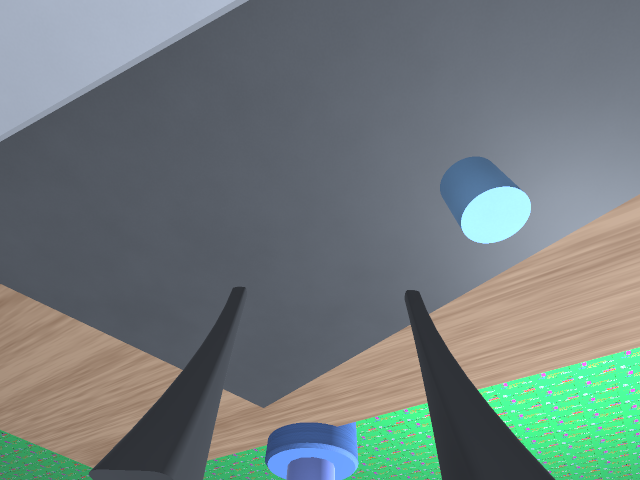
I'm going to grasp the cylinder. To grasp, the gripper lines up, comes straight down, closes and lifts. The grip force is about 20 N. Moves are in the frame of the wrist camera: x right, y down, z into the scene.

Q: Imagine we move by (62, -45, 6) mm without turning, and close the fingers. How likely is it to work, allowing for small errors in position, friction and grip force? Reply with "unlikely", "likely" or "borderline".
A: likely
